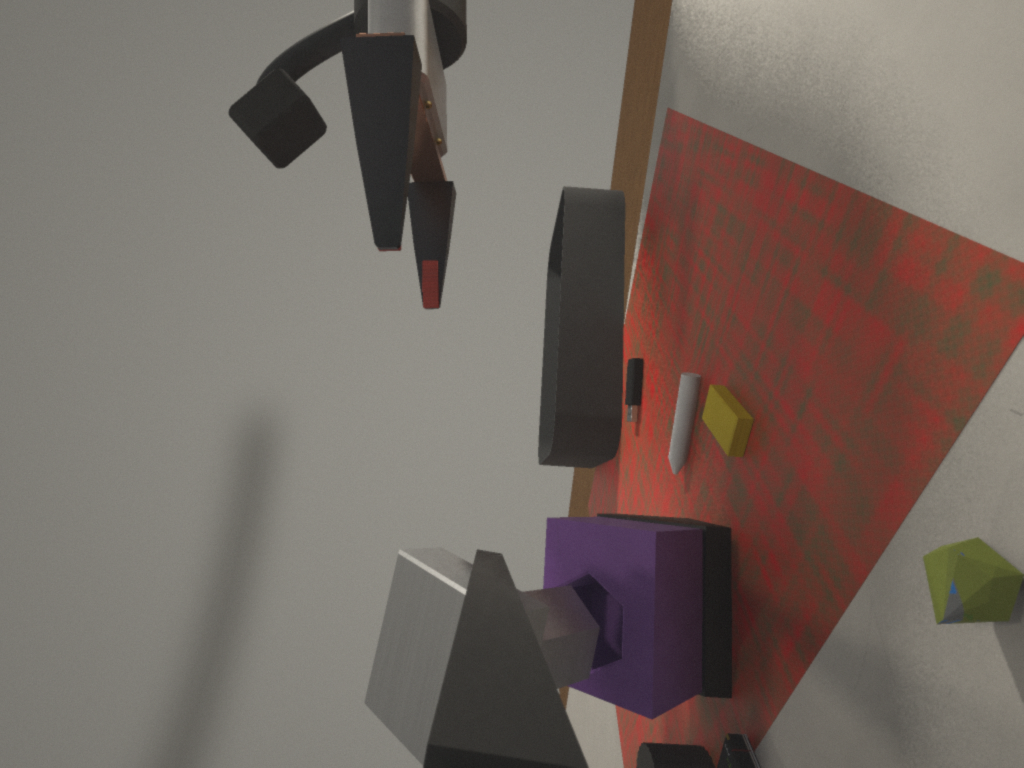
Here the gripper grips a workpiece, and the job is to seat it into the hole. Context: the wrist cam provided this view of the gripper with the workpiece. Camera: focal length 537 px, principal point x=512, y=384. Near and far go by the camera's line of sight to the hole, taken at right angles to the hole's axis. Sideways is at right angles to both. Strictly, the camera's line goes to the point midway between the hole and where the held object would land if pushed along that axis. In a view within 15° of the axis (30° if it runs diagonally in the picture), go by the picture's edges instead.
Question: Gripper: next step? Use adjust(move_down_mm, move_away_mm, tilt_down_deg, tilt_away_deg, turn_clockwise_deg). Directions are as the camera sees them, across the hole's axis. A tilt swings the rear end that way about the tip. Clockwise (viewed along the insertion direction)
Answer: adjust(-1.3, -0.4, 1, 1, -11)

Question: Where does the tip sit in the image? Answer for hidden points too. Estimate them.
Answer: x=560, y=633

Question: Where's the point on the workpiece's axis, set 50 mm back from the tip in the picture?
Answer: x=459, y=656

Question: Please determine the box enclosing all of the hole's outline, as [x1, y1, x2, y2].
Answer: [553, 575, 621, 671]

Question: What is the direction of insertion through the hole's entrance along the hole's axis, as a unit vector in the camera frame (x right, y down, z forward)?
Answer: [0.68, 0.17, 0.71]

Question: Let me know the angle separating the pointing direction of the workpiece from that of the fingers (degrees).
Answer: 47°

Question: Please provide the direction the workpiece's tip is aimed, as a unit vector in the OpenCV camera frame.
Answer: [0.68, 0.19, 0.71]

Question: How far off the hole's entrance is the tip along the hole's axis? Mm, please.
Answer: 15.8 mm

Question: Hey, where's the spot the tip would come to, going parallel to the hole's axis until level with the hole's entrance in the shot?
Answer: x=585, y=626
